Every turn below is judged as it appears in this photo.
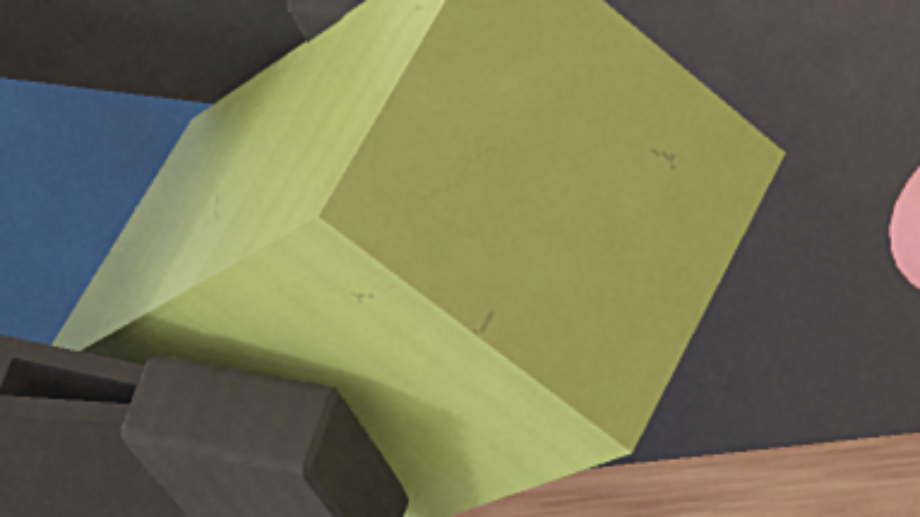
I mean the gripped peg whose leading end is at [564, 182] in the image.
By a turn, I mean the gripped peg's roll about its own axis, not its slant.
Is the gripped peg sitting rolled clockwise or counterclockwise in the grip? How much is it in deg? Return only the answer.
9° clockwise
